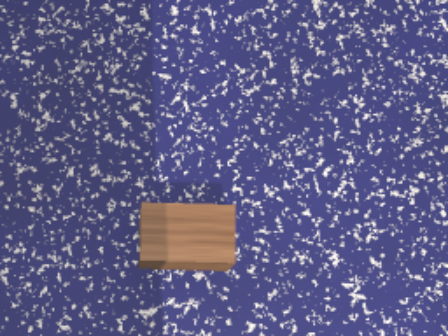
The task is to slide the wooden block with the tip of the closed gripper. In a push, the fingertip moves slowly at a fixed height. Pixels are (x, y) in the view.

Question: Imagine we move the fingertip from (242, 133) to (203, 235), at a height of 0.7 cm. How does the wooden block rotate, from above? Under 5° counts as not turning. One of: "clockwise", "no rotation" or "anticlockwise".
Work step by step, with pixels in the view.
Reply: In the view, it goes mostly down.
The center of mass is at (185, 237).
The push's line passes right of the center of mass.
Pushing down, right of the center of mass, turns it clockwise.
Answer: clockwise
